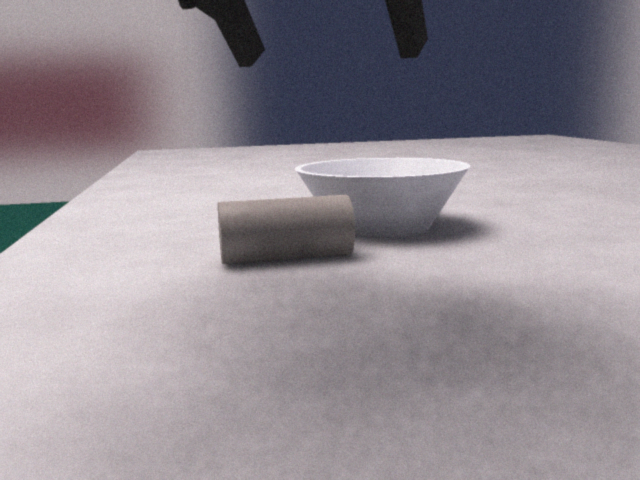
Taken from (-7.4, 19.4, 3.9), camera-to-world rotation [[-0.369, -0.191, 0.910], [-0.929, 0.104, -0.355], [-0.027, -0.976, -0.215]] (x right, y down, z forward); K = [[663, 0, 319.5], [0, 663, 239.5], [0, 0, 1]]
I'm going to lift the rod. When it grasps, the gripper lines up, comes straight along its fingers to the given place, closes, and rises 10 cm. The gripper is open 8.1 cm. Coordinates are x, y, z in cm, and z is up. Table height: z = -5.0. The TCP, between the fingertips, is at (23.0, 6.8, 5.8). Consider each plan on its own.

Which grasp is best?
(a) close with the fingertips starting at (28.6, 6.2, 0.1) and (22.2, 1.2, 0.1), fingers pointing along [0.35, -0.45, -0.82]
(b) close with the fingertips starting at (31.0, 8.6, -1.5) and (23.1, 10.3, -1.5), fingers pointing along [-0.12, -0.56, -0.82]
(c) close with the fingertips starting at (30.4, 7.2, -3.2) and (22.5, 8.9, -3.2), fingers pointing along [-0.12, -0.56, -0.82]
(c)
